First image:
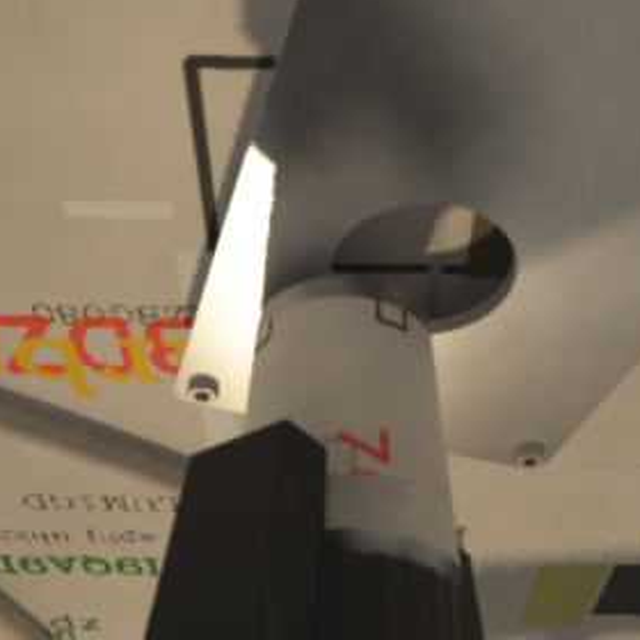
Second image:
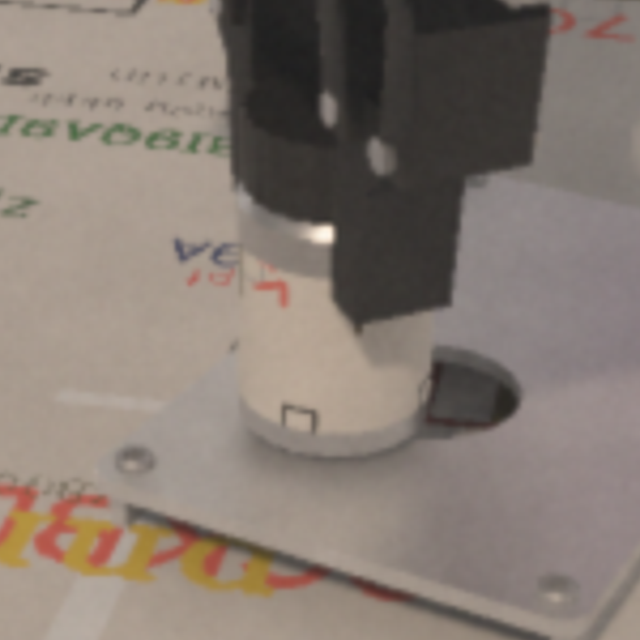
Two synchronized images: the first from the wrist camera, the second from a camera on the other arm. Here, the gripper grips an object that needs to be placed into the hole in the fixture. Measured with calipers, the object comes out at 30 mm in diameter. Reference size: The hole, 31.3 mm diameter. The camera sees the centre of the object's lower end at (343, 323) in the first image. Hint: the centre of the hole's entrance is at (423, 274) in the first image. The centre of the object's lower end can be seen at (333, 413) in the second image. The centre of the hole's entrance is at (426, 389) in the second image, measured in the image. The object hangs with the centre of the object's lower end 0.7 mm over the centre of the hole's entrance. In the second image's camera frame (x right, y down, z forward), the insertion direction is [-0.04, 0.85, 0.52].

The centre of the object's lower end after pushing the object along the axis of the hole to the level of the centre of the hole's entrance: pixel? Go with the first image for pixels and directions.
(343, 320)

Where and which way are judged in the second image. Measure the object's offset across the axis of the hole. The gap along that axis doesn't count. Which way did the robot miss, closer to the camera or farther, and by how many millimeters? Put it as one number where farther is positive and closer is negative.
-9.9 mm

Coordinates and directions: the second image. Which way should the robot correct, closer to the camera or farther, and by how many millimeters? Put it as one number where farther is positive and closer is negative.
+9.9 mm

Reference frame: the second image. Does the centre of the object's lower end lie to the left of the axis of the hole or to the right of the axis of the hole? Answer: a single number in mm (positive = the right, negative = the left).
-14.8

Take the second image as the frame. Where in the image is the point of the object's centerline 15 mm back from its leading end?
(335, 331)

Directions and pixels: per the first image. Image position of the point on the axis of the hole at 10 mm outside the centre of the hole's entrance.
(429, 323)

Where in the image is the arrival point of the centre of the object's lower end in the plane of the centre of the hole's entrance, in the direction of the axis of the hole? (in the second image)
(333, 417)

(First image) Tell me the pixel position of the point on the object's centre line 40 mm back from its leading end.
(343, 596)

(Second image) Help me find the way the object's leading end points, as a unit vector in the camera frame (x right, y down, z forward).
[-0.05, 0.83, 0.56]

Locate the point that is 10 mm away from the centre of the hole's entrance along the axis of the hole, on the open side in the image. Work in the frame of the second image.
(429, 335)

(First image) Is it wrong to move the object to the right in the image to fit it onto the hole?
No

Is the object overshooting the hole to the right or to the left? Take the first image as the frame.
left
